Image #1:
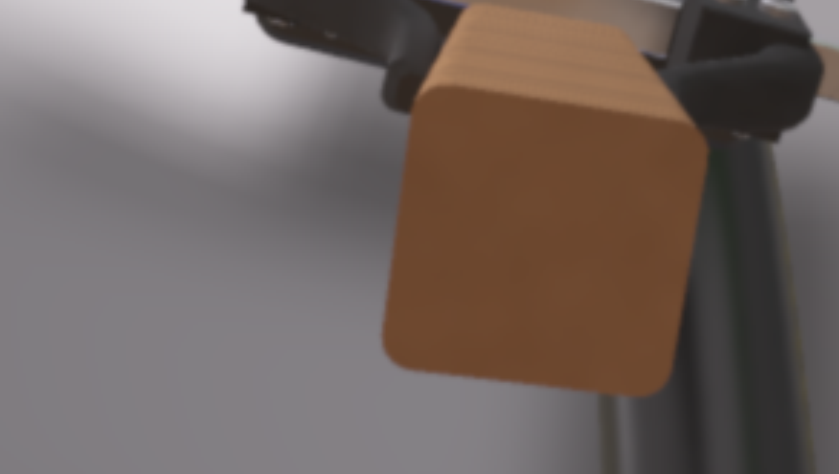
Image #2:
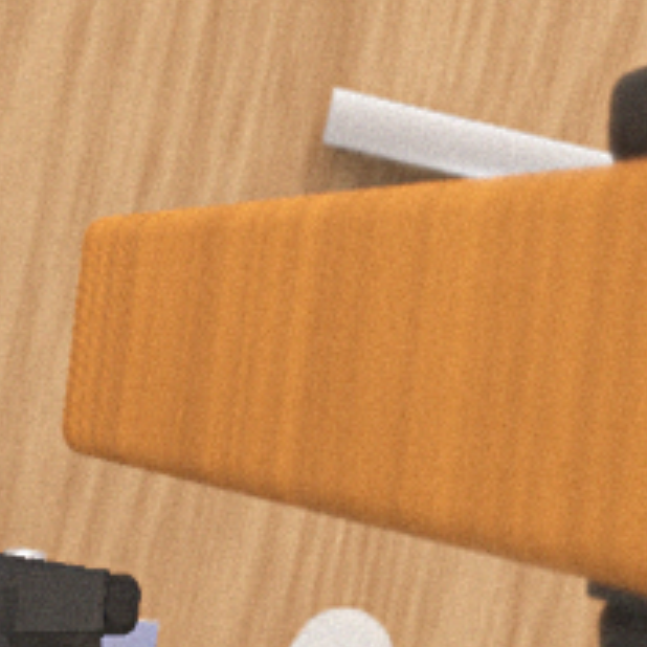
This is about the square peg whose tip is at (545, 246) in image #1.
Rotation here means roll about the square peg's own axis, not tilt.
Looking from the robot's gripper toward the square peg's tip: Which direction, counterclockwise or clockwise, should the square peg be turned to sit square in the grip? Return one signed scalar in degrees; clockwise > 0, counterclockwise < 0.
-5
